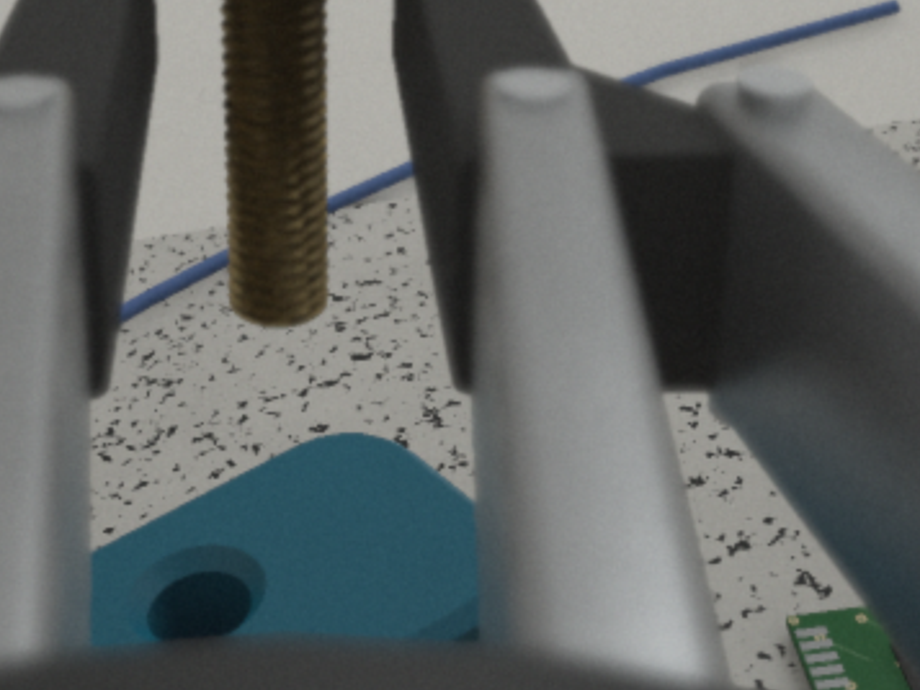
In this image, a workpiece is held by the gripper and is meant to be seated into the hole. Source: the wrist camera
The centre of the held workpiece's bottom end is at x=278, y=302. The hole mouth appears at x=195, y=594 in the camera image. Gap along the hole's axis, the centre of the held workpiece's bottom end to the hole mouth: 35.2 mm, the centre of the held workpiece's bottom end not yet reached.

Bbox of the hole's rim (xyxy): [143, 557, 247, 633]
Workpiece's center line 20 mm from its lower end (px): x=275, y=117
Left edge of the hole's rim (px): x=143, y=607
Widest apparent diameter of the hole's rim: 108 px
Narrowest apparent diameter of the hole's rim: 72 px
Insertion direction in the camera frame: [0.18, 0.92, 0.34]
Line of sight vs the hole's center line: 50°
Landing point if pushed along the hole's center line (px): x=338, y=588
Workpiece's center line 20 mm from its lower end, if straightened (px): x=240, y=120

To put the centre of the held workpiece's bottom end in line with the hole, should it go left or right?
Left

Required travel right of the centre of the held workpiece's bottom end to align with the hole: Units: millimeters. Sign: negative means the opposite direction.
-14.9

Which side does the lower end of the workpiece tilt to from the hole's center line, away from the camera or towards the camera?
Away

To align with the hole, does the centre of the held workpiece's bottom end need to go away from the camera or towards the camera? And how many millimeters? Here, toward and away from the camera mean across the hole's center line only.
Away, 4.7 mm

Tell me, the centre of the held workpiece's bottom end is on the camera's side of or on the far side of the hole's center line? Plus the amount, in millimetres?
Camera's side, 4.7 mm

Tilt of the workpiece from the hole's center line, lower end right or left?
Left

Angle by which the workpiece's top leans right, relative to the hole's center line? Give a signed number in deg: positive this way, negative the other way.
+9
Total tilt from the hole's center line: 10°
